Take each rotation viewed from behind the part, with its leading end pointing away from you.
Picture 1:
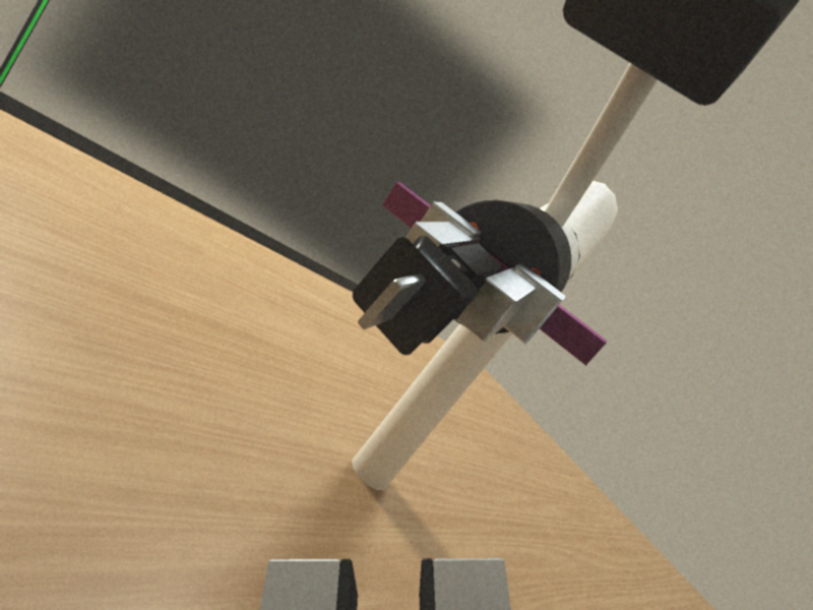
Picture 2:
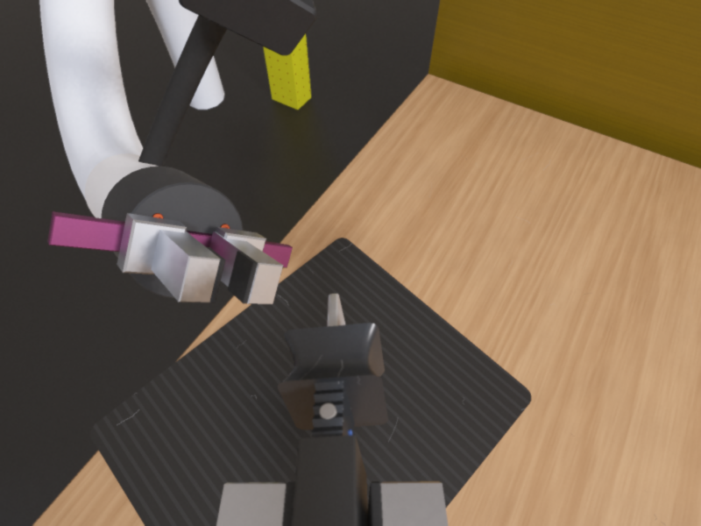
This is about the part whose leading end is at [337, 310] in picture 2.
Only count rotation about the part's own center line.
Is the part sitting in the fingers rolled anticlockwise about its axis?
yes

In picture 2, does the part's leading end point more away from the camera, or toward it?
away
